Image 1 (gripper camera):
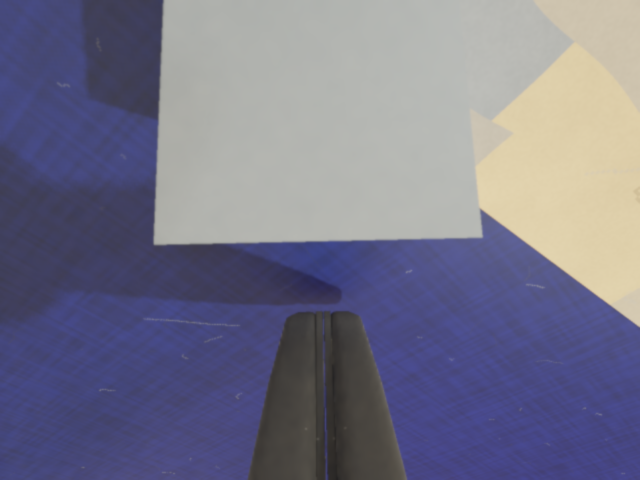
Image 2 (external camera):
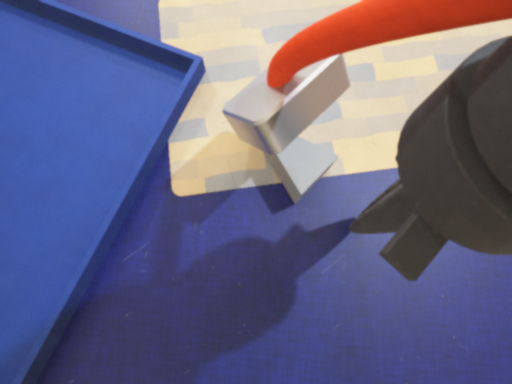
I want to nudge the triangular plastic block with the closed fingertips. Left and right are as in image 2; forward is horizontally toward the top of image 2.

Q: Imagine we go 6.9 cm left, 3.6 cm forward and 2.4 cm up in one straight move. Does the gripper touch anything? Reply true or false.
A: true
